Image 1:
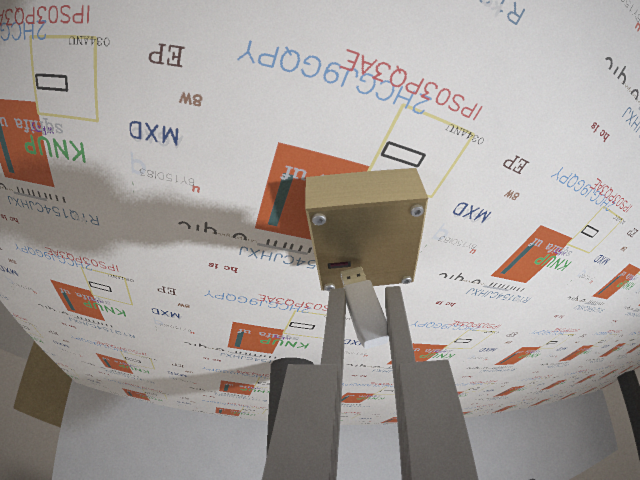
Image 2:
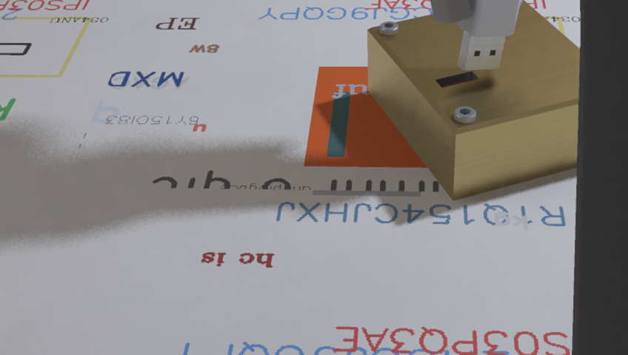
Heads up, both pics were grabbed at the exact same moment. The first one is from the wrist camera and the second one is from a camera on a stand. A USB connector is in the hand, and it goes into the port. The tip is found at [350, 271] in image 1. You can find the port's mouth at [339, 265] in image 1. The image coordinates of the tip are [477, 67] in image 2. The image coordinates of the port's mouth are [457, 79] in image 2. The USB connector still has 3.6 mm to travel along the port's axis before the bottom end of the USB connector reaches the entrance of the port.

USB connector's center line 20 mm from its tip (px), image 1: [361, 300]
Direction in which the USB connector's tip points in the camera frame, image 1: [-0.20, -0.66, 0.72]
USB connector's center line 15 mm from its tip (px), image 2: [487, 20]
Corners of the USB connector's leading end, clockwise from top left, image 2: [456, 65], [491, 63], [498, 69], [463, 71]
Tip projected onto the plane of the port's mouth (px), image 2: [477, 77]
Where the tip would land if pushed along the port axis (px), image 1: [350, 266]

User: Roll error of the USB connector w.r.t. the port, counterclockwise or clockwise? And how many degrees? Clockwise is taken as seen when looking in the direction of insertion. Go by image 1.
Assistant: 0°

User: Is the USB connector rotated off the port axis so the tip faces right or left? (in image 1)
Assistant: Left

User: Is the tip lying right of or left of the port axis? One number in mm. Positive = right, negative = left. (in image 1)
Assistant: +6.0

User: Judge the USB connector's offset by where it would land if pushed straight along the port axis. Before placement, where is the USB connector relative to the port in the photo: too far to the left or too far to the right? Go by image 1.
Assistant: It's too far to the right.

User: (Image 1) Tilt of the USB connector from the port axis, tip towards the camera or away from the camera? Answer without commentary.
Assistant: Away

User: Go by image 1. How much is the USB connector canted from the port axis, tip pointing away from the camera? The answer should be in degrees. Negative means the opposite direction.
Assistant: +4

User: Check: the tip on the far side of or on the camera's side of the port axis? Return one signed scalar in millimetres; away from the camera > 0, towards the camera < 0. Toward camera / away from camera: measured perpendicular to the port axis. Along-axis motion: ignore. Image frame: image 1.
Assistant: +1.6

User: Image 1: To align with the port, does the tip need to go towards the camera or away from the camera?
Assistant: Towards
